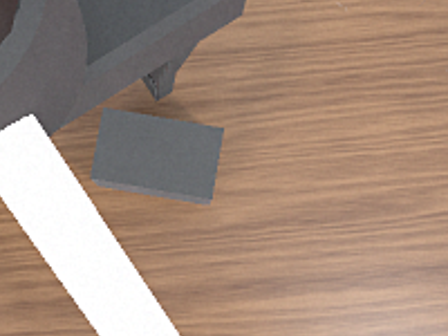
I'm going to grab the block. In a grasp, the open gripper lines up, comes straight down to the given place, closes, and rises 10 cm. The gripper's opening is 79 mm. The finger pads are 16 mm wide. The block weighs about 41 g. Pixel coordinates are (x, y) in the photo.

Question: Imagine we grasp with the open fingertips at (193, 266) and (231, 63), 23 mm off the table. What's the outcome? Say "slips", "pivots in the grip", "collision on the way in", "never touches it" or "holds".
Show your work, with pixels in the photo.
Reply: Way in: clear.
The fingers overlap it by 15 mm from their tips.
Width at the pads: 26 mm
Once gripped, the pads press on it head-on.
Weight: about 41 g
Center of mass: (158, 158), 20 mm horizontally from the middle of where it's gripped
The pads can hold that.
Answer: holds
